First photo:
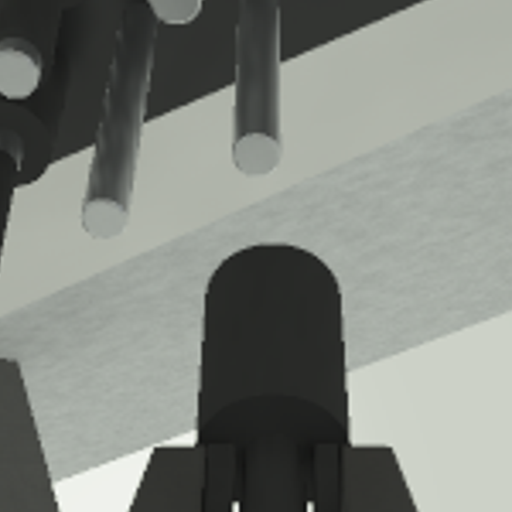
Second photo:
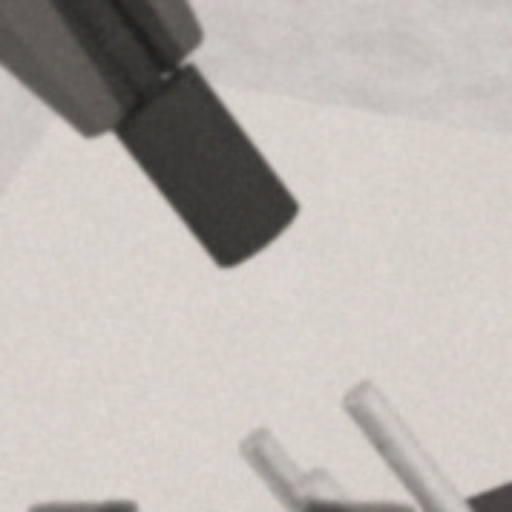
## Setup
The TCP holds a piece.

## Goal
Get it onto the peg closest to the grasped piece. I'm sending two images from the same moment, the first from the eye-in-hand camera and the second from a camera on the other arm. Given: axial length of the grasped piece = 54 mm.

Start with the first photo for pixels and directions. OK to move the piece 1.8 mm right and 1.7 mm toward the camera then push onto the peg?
No. That move goes the wrong way. Shift the piece 1.8 mm left and 1.7 mm toward the camera. Then slide it straight on.
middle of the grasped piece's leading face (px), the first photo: [273, 299]
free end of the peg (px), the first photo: [256, 157]
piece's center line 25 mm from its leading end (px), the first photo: [273, 465]
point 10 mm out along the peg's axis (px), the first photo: [256, 202]
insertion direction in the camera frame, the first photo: [0.00, -0.68, 0.73]
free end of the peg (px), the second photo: [355, 391]
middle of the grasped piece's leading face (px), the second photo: [260, 237]
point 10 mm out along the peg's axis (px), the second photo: [313, 337]
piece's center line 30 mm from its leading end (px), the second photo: [120, 55]
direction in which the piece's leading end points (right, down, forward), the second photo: [0.61, 0.72, 0.35]
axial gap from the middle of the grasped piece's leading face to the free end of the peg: 25.8 mm
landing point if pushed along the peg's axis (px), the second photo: [370, 381]
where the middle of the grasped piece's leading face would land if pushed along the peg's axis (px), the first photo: [272, 171]
